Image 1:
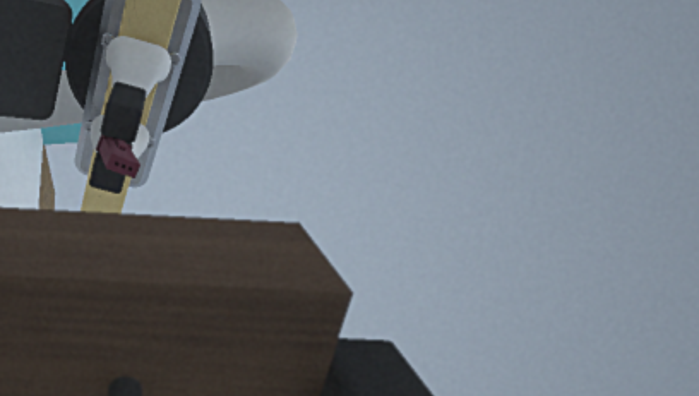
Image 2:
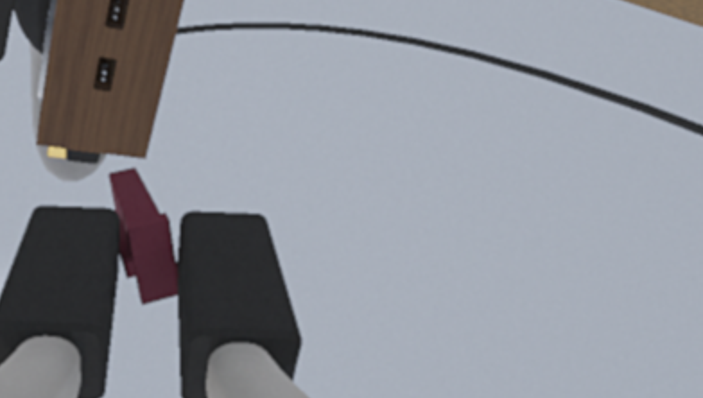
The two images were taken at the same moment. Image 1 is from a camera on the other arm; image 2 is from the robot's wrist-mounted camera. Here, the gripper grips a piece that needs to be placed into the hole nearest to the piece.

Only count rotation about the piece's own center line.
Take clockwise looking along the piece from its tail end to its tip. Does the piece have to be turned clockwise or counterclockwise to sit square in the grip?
clockwise
